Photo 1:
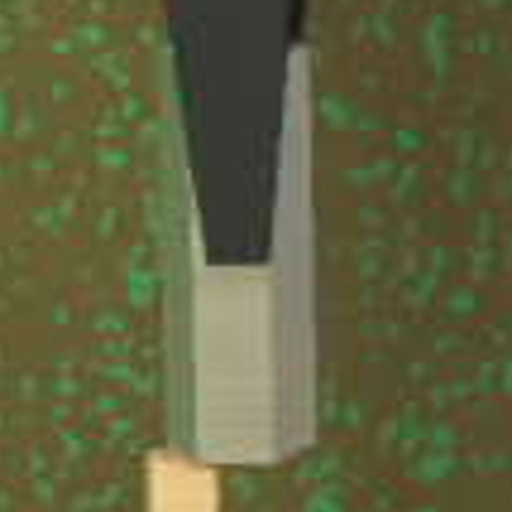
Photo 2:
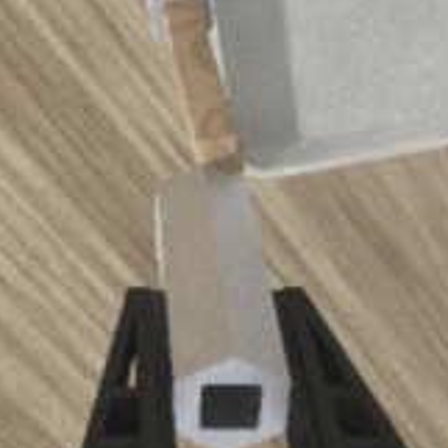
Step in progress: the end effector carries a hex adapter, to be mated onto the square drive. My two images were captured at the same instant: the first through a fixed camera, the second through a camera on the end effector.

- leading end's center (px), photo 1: (241, 444)
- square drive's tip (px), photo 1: (180, 453)
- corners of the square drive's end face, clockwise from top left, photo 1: (150, 448), (205, 445), (210, 458), (156, 462)
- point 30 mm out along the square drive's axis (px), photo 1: (172, 147)
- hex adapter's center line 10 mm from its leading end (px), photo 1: (239, 343)
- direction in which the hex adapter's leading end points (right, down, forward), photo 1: [0.00, 0.97, 0.23]
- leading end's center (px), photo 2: (200, 204)
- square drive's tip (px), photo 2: (220, 160)
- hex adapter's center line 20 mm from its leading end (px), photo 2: (214, 295)
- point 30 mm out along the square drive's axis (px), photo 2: (257, 298)
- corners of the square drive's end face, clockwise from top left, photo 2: (199, 148), (236, 141), (242, 172), (204, 180)
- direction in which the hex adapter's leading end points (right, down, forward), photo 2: [0.00, -0.49, 0.87]
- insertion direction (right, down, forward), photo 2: [-0.04, -0.49, 0.87]
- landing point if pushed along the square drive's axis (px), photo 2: (199, 198)
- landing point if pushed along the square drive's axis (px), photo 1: (242, 460)
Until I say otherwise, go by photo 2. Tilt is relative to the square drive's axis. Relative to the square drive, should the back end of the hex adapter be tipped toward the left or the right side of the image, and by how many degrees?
Toward the right side, 2 degrees
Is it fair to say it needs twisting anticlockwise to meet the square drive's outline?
Yes
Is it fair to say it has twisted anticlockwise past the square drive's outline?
No
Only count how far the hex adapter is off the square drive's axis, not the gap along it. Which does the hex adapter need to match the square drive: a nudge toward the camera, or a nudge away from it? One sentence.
It needs a nudge toward the camera.
